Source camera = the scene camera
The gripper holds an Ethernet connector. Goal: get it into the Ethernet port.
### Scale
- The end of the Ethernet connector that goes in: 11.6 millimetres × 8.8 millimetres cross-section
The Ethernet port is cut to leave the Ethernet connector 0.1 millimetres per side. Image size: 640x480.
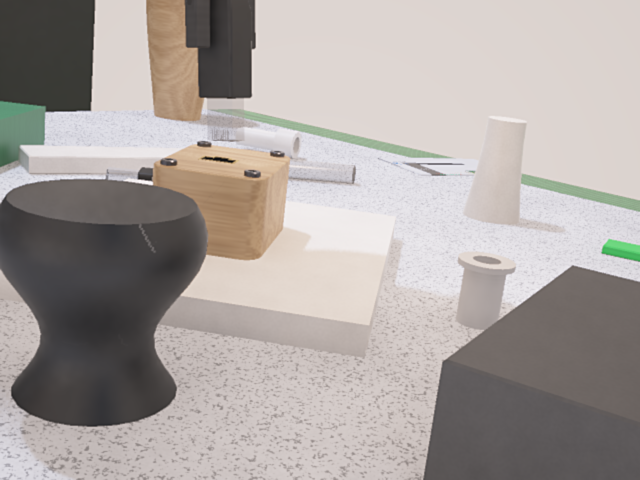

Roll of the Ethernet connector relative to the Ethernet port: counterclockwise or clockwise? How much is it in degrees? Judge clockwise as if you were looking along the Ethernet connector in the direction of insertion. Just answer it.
Clockwise, 25°
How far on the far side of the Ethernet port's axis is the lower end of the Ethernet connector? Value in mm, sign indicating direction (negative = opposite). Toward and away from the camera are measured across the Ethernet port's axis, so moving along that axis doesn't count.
-4.1
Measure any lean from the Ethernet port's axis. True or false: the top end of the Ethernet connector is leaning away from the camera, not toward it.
True
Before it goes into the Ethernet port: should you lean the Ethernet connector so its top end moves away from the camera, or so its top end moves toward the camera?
toward
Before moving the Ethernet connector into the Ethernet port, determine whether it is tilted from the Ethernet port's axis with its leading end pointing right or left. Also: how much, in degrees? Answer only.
Right, 6°
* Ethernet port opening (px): (218, 159)
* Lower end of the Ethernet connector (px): (226, 140)
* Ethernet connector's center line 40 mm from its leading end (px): (224, 25)
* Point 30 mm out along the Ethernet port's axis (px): (225, 76)
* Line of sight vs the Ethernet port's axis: 79°
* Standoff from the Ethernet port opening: 7.9 mm
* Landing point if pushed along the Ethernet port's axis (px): (224, 162)
